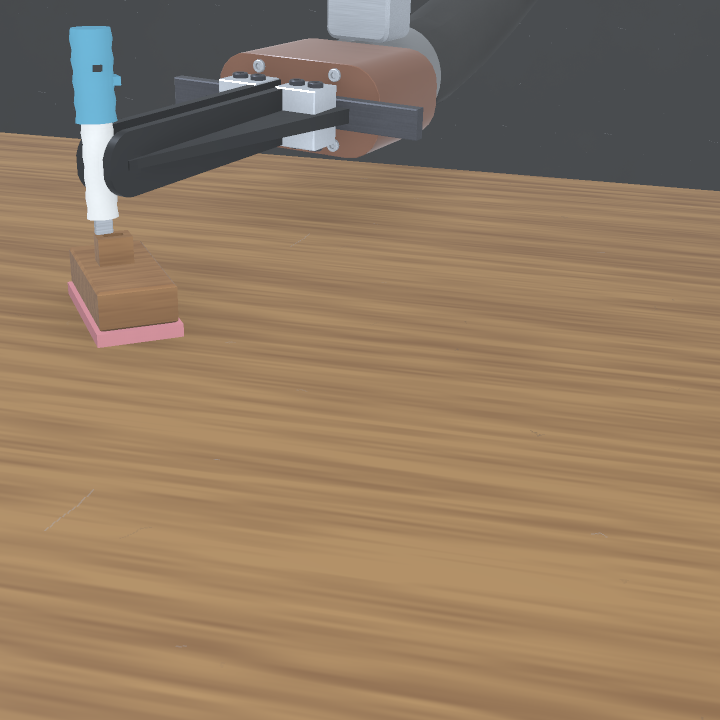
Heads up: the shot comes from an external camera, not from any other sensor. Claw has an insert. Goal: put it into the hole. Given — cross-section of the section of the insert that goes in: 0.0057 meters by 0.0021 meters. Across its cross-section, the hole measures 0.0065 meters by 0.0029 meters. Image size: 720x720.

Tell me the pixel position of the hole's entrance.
[113, 234]
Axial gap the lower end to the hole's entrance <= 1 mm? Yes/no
yes
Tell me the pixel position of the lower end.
[104, 233]
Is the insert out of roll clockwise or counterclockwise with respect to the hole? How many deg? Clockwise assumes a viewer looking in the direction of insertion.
counterclockwise, 8°
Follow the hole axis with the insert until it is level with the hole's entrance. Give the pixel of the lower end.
[104, 234]
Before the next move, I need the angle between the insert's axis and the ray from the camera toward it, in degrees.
73°
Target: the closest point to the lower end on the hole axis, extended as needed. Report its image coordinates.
[112, 233]
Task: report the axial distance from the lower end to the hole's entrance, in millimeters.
0.6 mm
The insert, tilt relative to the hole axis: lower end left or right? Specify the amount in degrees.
0°
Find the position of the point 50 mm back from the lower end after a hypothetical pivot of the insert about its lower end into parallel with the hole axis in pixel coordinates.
[93, 70]
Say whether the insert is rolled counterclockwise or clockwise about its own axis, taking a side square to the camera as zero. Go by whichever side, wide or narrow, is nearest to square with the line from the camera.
counterclockwise
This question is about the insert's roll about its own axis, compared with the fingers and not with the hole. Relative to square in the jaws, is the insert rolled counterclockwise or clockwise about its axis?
clockwise
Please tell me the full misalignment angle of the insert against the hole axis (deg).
0°
